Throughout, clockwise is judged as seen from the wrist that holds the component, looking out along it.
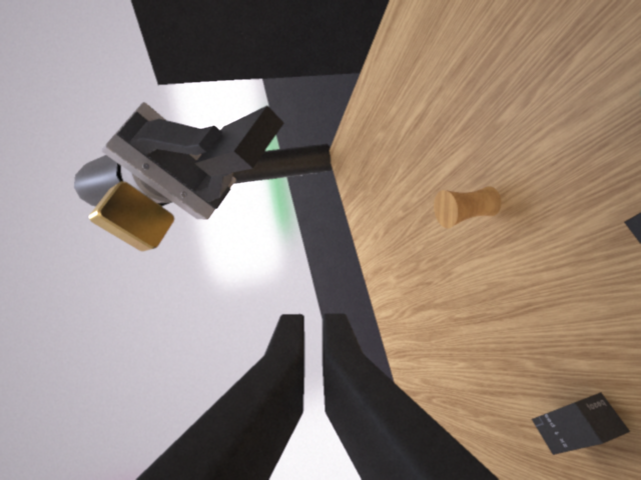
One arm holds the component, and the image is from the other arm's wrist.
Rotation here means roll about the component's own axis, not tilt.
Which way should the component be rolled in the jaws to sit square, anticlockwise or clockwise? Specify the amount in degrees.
0 degrees
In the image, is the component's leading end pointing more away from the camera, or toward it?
Toward
